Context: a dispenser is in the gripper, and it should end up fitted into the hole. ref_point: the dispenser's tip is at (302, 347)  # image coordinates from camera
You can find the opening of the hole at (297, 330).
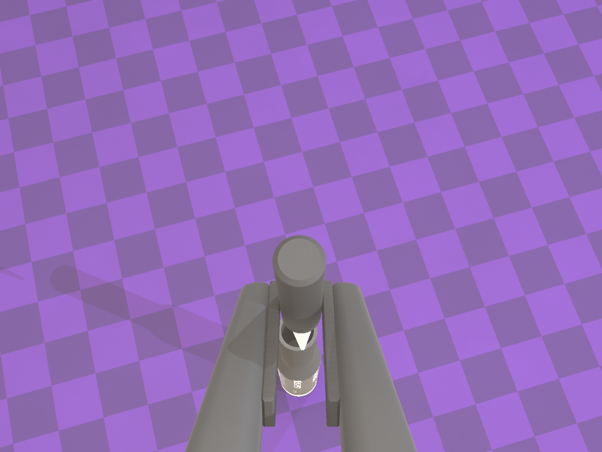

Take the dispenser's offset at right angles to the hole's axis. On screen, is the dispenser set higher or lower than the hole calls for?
lower
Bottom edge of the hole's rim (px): (297, 347)
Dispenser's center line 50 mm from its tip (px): (301, 318)
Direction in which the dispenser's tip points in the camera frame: [0.01, 0.33, 0.95]
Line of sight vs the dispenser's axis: 9°
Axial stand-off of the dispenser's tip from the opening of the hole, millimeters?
Unclear from nearly end-on: about 11 to 37 mm. A side view would settle it.
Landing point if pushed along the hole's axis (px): (302, 358)
